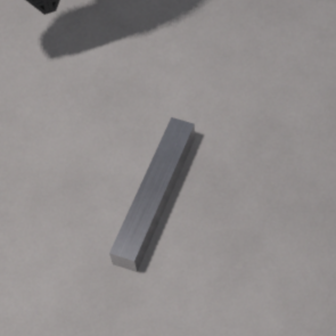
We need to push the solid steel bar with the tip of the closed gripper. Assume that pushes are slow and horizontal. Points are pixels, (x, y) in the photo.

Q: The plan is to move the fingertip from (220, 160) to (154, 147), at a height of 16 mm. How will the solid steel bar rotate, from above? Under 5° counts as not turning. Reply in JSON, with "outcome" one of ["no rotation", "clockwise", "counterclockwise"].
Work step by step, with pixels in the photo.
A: In the photo, it goes mostly left.
The center of mass is at (154, 192).
The push's line passes above the center of mass.
Pushing left, above the center of mass, turns it counterclockwise.
Answer: {"outcome": "counterclockwise"}
